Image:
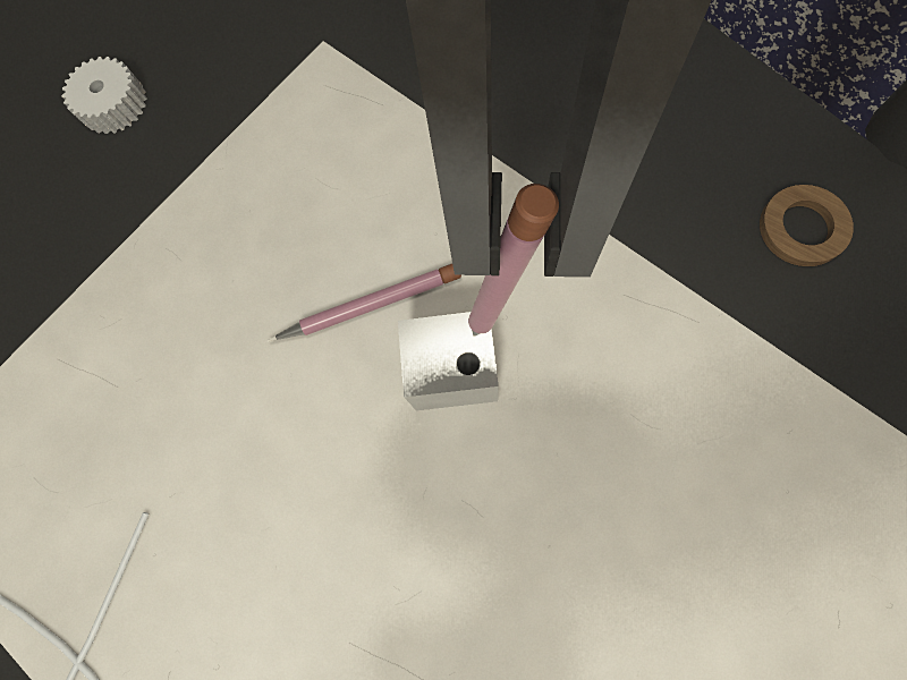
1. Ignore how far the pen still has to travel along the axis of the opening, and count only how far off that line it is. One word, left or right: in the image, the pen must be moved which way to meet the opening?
left

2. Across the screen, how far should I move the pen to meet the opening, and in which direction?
4.0 mm to the left

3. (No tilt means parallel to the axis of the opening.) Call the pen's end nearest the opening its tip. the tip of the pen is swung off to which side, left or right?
left

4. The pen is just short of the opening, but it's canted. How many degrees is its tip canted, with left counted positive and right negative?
+9°

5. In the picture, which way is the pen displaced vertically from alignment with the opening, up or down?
Up
